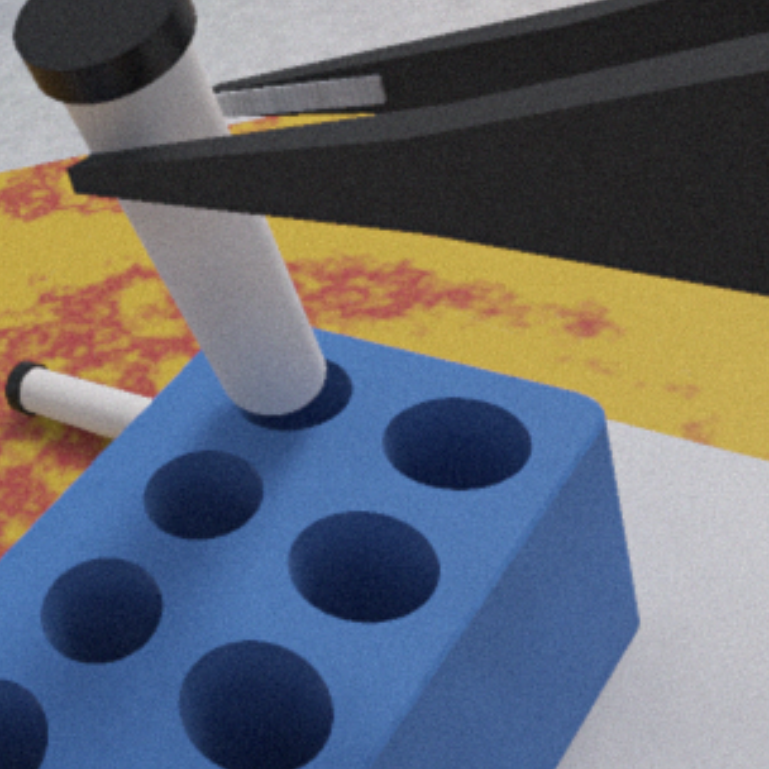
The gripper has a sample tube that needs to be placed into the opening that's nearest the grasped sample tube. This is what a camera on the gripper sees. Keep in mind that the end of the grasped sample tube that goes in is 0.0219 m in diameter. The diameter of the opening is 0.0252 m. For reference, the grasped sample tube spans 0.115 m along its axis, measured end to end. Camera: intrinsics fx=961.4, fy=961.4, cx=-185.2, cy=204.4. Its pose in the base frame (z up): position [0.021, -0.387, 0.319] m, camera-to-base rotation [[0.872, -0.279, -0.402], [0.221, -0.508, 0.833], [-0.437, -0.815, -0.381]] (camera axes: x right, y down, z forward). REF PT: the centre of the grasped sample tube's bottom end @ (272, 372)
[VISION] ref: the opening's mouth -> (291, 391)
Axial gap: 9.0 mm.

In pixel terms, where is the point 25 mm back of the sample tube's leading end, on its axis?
(244, 314)
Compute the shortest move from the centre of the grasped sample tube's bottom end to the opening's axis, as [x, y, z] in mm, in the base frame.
[2.4, 2.9, 0.0]
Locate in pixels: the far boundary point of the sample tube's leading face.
(259, 337)
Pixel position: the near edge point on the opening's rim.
(304, 429)
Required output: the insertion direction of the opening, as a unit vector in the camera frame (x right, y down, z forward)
[0.44, 0.82, 0.38]
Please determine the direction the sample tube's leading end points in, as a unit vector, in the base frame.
[0.05, 0.32, -0.95]
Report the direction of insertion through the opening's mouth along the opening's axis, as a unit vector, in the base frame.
[0.00, 0.00, -1.00]
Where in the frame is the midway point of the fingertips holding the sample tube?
(143, 135)
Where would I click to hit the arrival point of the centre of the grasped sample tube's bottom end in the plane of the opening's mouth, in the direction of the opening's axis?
(282, 402)
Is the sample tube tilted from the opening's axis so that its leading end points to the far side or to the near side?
far side
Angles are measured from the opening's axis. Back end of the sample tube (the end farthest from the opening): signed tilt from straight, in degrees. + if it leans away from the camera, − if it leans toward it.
-18.5°
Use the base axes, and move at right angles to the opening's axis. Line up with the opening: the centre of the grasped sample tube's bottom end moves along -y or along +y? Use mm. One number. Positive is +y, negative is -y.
3
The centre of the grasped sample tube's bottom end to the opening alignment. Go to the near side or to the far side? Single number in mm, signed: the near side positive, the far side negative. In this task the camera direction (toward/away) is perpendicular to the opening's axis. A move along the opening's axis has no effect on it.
-3
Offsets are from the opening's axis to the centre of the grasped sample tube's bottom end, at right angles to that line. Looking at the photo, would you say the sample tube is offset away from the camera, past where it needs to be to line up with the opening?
No
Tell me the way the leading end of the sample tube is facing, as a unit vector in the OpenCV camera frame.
[0.53, 0.59, 0.61]
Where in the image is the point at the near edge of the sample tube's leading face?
(286, 410)
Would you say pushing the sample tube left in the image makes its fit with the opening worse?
Yes
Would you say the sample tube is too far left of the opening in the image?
Yes
